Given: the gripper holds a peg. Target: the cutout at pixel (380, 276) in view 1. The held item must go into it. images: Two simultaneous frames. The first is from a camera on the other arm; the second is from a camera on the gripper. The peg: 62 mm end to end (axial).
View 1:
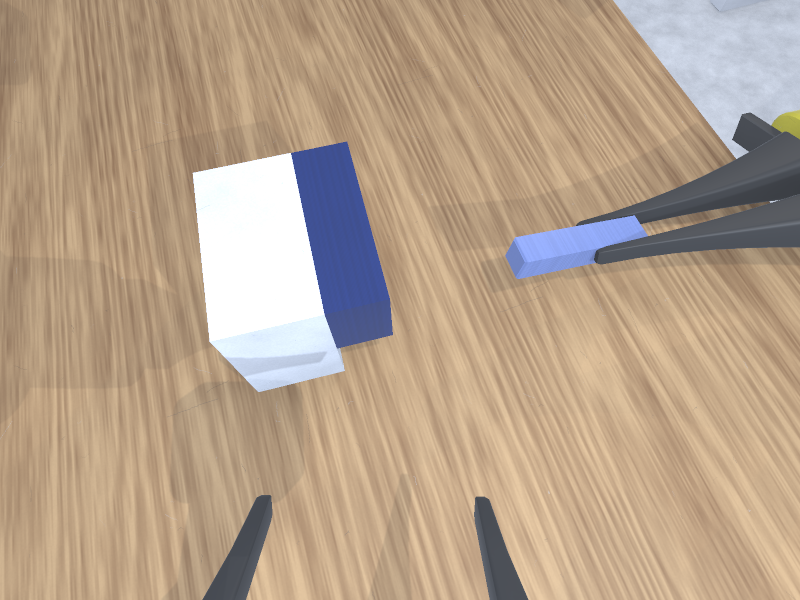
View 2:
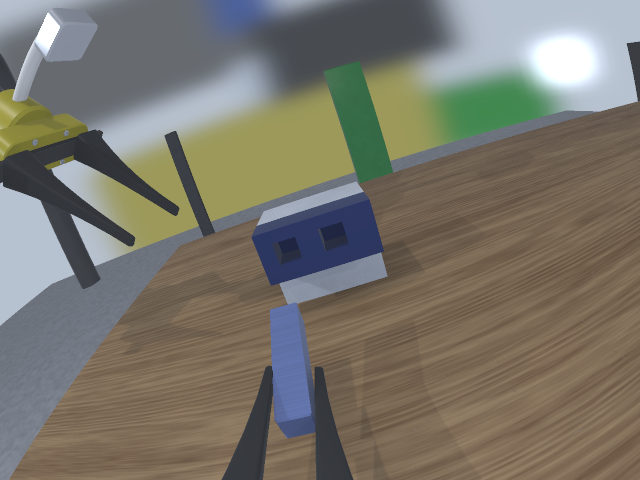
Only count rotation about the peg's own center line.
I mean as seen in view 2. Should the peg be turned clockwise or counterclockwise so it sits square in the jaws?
Clockwise
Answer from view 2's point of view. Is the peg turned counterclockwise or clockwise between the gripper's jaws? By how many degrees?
Counterclockwise, 16°
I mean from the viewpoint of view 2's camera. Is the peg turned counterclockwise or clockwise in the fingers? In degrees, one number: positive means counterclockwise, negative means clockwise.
16
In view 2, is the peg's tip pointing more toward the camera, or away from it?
Away
